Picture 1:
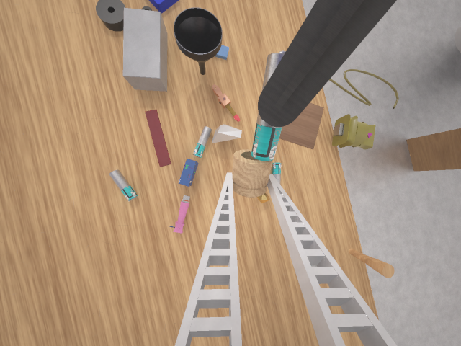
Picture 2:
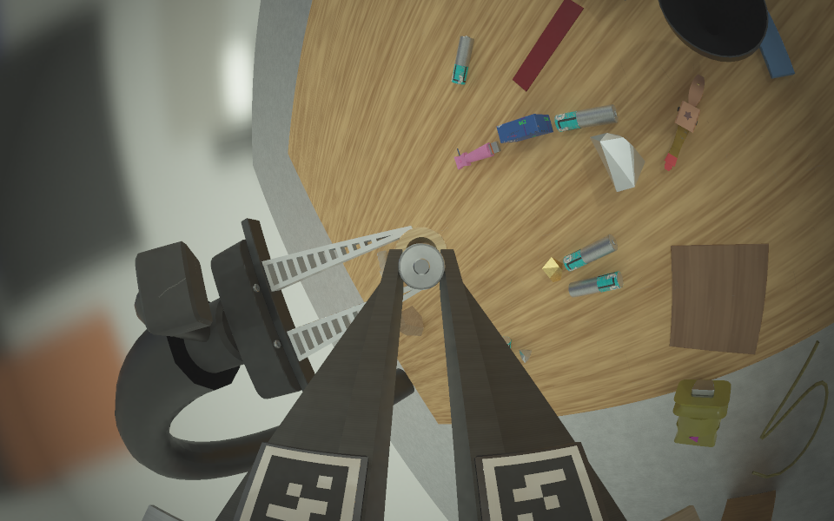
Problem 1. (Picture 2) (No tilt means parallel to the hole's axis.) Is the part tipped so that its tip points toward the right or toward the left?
Its tip points toward the right.

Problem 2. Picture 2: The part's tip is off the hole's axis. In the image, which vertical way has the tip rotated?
Up

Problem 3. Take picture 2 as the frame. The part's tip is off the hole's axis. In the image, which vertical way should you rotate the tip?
Down

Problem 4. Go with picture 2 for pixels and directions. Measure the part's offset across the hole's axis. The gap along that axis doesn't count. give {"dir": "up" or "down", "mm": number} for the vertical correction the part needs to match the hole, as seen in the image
{"dir": "up", "mm": 6}
